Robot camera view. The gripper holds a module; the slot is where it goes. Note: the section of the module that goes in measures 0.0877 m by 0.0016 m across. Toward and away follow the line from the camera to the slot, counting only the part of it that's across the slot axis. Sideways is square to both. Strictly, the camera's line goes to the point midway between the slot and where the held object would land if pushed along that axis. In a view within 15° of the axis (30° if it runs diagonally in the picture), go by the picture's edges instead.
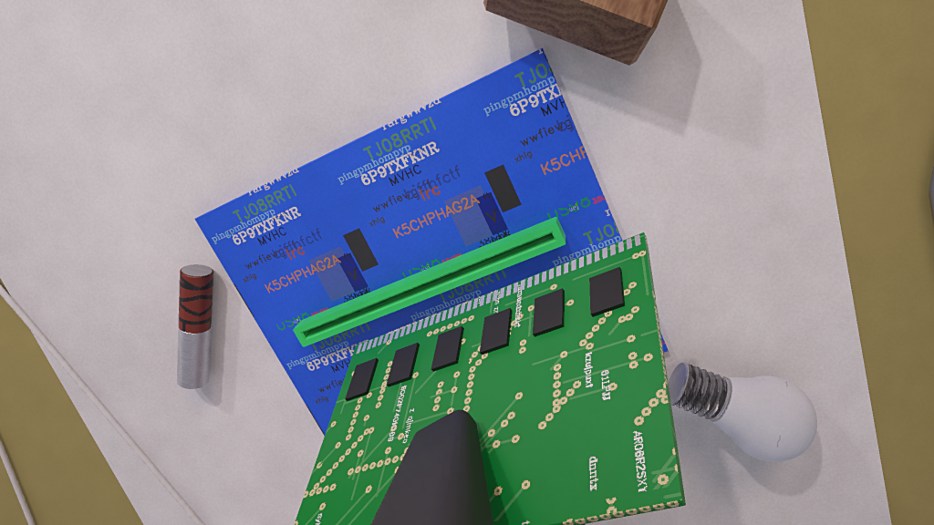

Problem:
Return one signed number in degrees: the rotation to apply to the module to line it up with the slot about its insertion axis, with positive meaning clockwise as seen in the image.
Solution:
5
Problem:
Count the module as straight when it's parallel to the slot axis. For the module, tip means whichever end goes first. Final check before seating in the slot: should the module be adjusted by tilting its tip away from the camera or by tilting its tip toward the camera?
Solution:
It should be adjusted by tilting its tip 19° away from the camera.
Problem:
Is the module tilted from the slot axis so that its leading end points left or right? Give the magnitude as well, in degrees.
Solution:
left, 9 degrees
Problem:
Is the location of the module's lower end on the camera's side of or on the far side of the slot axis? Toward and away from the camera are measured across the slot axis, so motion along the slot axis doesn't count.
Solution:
camera's side
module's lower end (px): (484, 297)
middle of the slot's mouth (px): (420, 289)
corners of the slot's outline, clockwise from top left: (306, 331), (546, 235), (549, 241), (309, 337)
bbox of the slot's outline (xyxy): [306, 235, 549, 337]
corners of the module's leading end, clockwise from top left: (361, 342), (634, 235), (637, 239), (365, 346)
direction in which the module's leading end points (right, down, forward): [0.13, -0.65, 0.75]
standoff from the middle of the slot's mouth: 26.5 mm
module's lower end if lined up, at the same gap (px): (398, 326)
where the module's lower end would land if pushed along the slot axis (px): (495, 263)
